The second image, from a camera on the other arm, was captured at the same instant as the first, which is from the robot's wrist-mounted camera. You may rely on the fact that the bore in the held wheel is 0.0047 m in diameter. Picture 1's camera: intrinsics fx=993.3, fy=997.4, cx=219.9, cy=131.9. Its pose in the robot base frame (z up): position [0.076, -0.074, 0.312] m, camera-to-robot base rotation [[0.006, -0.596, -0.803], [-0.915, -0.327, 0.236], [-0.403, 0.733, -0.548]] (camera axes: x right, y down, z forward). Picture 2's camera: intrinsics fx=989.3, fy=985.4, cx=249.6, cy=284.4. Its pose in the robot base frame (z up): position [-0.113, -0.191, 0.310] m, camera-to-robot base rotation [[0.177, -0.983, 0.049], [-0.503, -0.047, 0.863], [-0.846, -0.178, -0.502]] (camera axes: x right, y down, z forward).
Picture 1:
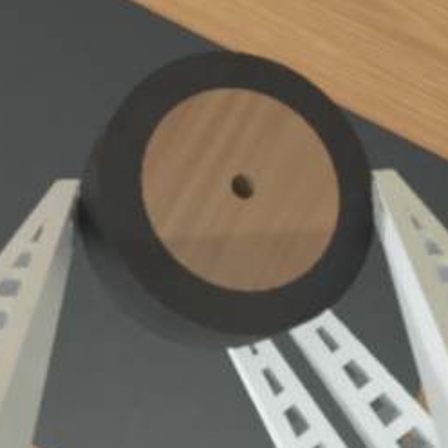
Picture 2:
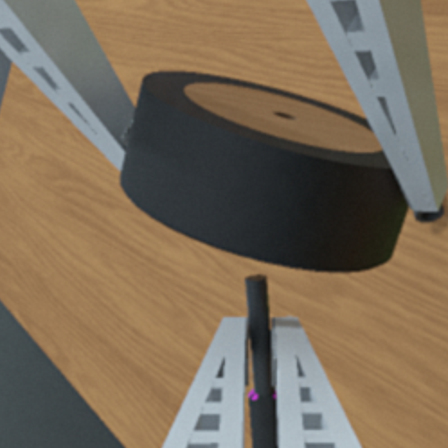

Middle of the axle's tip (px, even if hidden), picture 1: (211, 231)
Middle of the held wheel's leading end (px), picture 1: (209, 214)
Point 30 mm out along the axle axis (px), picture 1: (208, 209)
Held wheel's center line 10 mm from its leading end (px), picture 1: (226, 200)
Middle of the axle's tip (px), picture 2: (255, 277)
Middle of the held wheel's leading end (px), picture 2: (256, 214)
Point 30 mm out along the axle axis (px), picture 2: (243, 118)
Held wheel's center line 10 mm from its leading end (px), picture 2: (271, 164)
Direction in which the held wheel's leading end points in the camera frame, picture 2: [-0.26, 0.90, 0.35]
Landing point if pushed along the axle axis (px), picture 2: (261, 274)
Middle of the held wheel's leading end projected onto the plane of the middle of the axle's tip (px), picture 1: (210, 222)
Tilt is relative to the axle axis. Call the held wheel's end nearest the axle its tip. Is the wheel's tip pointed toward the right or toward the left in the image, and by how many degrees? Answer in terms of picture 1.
Toward the left, 19°
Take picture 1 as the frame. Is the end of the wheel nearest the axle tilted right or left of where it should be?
left
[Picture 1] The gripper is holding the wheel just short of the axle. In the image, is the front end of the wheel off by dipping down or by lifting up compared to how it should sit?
down
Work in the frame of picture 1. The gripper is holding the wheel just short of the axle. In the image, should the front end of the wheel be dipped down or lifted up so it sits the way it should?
up
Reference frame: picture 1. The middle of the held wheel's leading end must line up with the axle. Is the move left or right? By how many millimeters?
0.1 mm right
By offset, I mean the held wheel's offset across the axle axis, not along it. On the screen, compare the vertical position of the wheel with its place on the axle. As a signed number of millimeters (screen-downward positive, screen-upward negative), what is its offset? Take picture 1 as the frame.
-1.9 mm
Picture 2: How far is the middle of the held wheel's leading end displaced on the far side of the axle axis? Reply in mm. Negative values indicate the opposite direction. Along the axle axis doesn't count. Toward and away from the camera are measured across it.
1.6
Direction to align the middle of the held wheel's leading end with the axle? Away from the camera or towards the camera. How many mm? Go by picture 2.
1.6 mm towards
